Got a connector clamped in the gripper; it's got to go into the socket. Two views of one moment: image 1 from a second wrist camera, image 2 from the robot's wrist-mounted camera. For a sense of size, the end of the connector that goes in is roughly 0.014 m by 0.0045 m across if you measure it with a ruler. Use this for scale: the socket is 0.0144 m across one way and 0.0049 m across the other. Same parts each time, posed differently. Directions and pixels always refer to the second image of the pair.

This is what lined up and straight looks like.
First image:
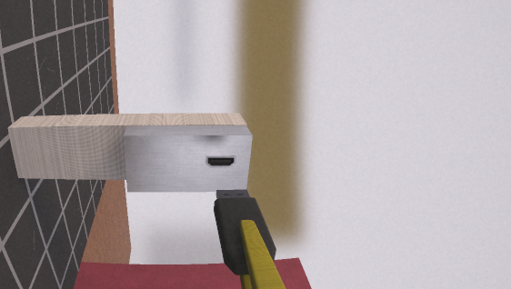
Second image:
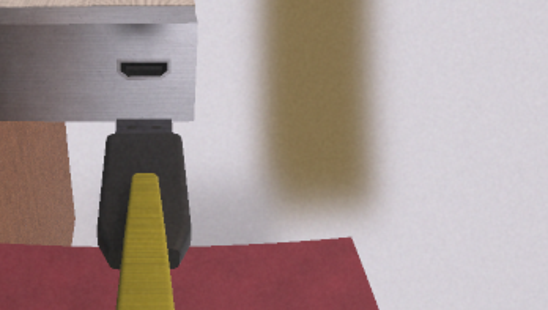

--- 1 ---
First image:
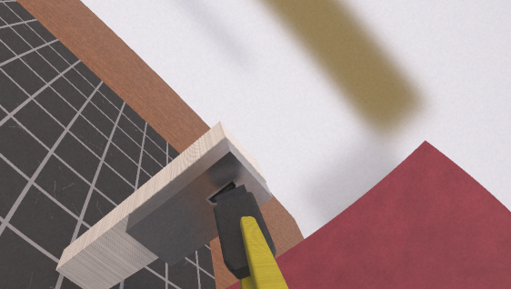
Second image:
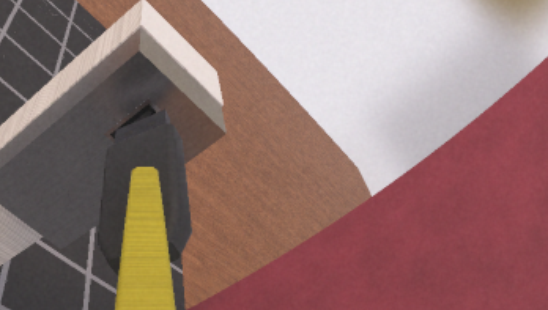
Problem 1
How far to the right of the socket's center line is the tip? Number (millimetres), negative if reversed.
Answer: +2.4
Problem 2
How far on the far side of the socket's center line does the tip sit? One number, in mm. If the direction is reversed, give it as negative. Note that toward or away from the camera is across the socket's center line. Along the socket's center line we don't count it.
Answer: -3.7
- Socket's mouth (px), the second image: (134, 125)

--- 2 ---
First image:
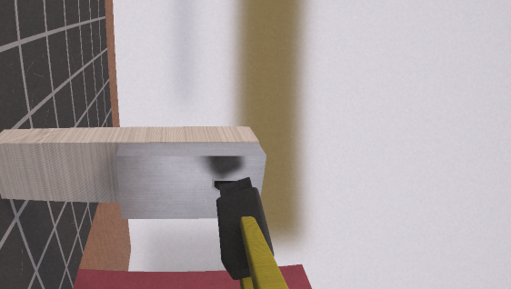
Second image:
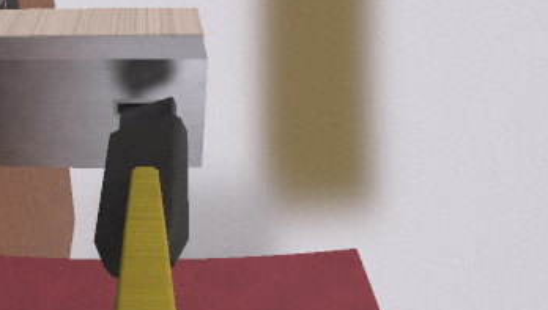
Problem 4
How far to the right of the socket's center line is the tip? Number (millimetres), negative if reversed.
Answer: +1.4
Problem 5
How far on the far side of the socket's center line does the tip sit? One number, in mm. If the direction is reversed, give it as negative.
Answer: -4.3
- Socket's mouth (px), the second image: (144, 110)

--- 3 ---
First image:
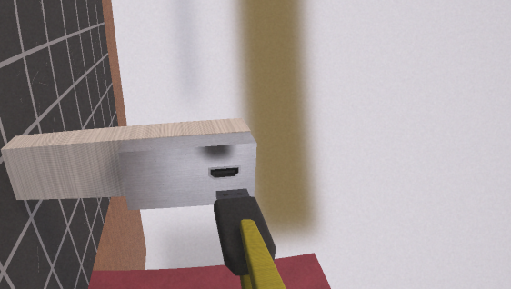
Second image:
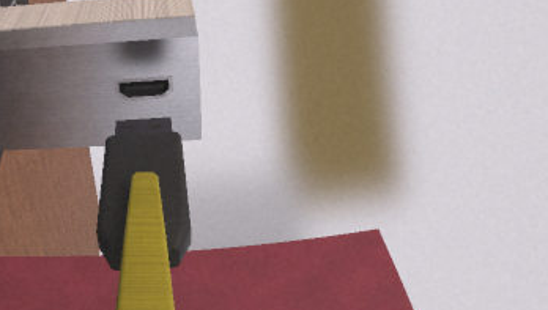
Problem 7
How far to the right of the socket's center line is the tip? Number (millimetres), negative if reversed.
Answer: 0.0
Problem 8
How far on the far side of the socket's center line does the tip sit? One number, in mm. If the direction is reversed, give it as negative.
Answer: 0.0
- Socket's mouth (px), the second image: (144, 88)
